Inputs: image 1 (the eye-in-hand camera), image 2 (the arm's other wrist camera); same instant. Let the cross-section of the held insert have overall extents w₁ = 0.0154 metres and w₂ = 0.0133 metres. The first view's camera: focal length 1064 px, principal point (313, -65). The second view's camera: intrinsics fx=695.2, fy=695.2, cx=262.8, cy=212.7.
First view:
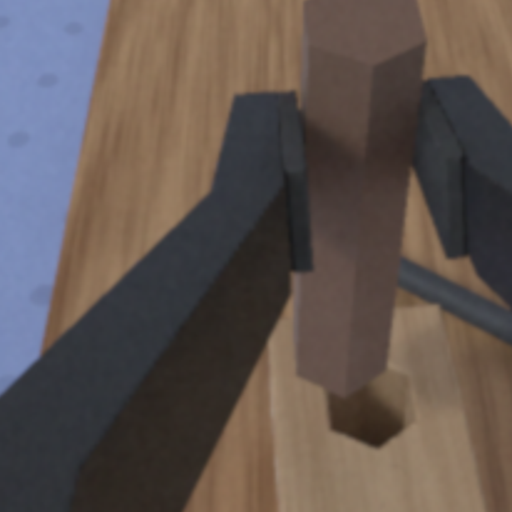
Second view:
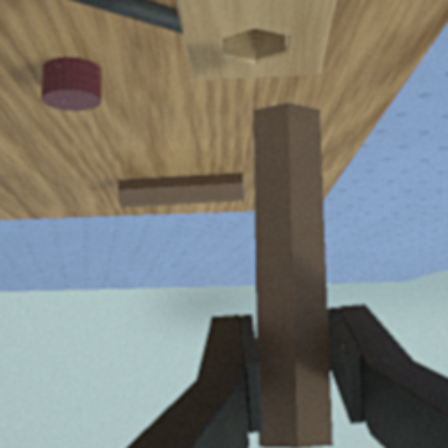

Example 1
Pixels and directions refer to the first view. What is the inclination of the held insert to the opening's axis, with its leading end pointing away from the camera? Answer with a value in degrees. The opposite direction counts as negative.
1
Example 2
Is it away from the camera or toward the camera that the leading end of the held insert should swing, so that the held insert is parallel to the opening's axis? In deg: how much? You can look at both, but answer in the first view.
Toward, 1 deg
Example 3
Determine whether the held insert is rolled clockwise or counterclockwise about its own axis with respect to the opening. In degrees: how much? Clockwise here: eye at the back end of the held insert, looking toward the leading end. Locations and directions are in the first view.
Clockwise, 1 deg
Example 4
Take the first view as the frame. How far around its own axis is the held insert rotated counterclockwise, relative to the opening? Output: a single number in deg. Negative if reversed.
-1
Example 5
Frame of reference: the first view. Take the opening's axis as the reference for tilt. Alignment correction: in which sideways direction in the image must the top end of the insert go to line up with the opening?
Left
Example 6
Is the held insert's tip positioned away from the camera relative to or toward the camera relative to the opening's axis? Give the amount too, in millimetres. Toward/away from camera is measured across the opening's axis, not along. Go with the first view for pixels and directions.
Toward, 2.4 mm
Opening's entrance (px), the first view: (370, 400)
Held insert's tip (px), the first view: (339, 349)
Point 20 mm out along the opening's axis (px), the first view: (374, 322)
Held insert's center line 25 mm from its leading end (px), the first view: (347, 241)
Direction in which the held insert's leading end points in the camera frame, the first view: [-0.03, 0.81, 0.58]
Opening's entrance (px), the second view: (255, 46)
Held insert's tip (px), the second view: (285, 116)
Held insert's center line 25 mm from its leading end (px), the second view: (288, 236)
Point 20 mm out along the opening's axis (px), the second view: (260, 136)
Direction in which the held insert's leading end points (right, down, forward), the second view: [-0.02, -0.97, 0.23]
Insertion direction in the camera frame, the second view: [-0.05, -0.98, 0.21]
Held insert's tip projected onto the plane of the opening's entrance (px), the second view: (280, 42)
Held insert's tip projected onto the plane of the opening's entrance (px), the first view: (338, 412)
